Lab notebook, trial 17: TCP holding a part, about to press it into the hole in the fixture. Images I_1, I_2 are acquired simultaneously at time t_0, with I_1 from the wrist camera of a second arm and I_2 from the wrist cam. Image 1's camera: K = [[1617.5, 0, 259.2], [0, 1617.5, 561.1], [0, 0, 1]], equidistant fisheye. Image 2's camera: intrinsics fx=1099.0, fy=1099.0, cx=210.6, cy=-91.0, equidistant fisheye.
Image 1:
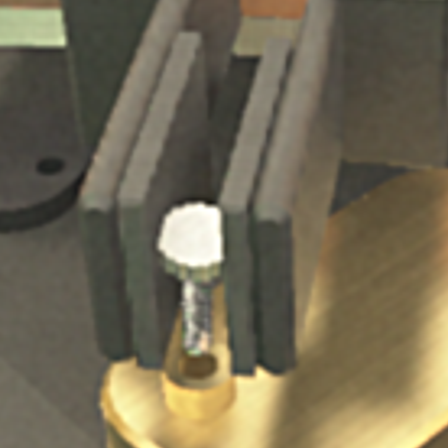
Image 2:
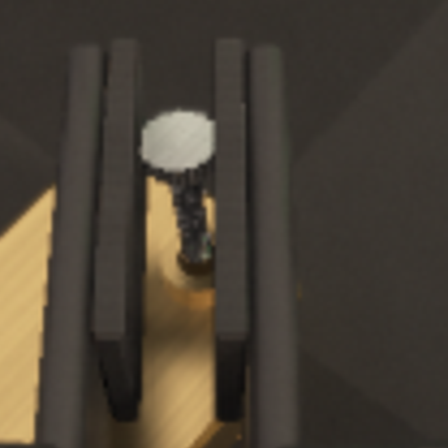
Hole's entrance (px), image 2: [197, 259]
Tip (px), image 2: [197, 252]
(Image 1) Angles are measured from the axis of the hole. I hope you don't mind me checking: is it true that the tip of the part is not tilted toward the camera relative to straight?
Yes
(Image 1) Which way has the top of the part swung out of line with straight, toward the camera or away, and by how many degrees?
Toward the camera, 11°
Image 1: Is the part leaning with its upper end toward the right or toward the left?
Its upper end is leaning toward the right.
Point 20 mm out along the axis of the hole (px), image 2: [195, 154]
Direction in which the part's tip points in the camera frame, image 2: [0.09, 0.81, 0.57]
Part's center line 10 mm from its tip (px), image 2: [186, 186]
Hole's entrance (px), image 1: [198, 365]
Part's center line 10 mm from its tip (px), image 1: [197, 278]
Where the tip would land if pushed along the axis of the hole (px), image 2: [197, 263]
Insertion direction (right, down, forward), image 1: [0.04, 0.63, 0.77]
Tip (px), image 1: [197, 342]
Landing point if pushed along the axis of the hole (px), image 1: [199, 361]
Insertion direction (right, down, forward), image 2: [0.00, 0.70, 0.71]
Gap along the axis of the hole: 3 mm
